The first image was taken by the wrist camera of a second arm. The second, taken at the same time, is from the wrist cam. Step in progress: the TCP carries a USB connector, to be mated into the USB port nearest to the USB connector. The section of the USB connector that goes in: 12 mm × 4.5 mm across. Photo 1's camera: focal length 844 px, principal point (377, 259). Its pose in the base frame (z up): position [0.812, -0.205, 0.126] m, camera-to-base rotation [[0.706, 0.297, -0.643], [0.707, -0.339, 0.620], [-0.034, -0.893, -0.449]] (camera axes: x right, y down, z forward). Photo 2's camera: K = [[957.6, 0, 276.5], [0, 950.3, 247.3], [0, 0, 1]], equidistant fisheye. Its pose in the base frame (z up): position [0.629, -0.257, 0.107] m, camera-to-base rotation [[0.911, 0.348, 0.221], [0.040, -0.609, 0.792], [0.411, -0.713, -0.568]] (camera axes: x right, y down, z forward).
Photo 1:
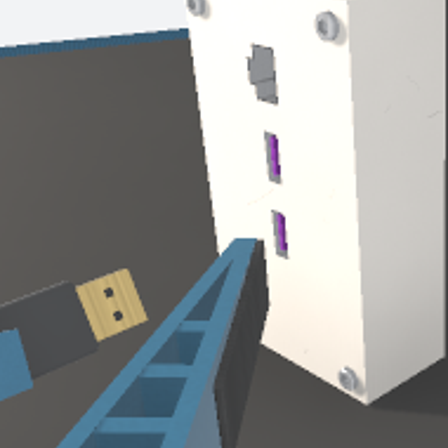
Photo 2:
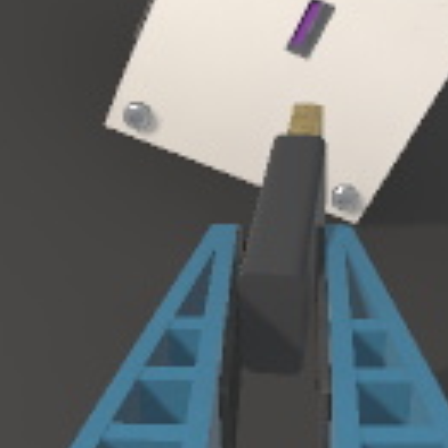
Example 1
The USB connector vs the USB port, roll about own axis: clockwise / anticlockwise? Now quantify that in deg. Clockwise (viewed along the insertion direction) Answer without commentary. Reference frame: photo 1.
25° anticlockwise
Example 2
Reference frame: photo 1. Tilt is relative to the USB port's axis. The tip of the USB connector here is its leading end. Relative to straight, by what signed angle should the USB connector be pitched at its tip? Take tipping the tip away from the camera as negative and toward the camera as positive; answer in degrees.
-5°
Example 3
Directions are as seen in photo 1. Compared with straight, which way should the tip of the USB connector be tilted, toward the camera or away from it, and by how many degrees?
Away from the camera, 5°
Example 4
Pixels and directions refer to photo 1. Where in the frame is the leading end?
(134, 294)
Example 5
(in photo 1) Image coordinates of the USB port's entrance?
(280, 234)
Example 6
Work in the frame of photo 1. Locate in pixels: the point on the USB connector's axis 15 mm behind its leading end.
(68, 321)
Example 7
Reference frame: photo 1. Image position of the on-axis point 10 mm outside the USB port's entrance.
(247, 248)
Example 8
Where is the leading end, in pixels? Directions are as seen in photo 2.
(308, 137)
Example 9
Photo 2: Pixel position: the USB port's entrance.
(310, 28)
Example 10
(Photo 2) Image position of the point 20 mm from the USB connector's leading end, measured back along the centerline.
(293, 212)
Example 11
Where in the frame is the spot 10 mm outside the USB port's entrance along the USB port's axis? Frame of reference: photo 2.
(309, 51)
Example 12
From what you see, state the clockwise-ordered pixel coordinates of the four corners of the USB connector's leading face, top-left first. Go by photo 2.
(294, 102), (324, 103), (322, 170), (294, 169)
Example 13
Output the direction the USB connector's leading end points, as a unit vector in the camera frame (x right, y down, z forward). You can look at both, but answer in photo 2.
[0.13, -0.61, 0.78]
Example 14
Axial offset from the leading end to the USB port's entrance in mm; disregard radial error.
40.6 mm
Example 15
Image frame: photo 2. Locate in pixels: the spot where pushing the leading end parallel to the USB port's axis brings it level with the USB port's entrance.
(311, 28)
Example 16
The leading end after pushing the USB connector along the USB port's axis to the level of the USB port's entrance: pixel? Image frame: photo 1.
(280, 234)
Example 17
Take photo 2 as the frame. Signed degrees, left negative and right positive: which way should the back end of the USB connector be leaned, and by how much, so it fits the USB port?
+5°
